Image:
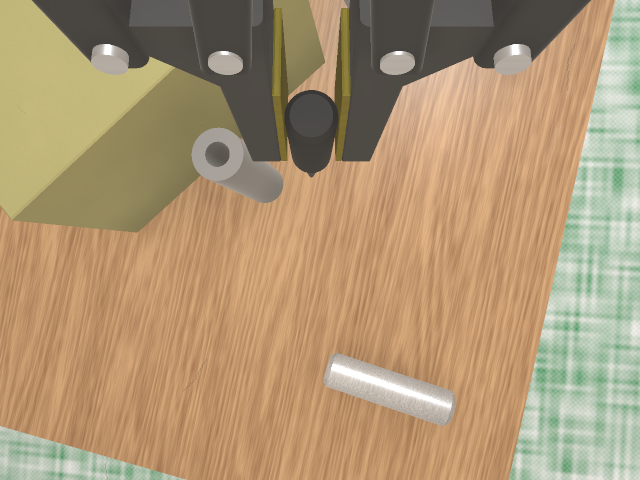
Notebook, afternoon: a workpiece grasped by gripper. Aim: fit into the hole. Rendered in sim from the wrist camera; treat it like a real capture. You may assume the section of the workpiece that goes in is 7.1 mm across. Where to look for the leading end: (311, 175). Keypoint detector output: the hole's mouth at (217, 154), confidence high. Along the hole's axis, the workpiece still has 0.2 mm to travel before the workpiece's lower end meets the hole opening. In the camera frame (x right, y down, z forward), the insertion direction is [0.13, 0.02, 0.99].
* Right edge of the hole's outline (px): (229, 153)
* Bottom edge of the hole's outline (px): (217, 166)
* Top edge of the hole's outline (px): (217, 141)
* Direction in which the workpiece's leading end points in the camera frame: [0.00, 0.01, 1.00]
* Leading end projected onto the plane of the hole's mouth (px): (311, 175)
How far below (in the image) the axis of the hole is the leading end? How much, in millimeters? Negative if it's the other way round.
7
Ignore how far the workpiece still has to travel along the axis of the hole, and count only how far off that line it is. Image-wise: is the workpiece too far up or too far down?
Too far down
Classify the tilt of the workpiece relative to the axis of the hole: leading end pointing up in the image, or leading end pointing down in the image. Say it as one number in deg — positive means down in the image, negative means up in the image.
0
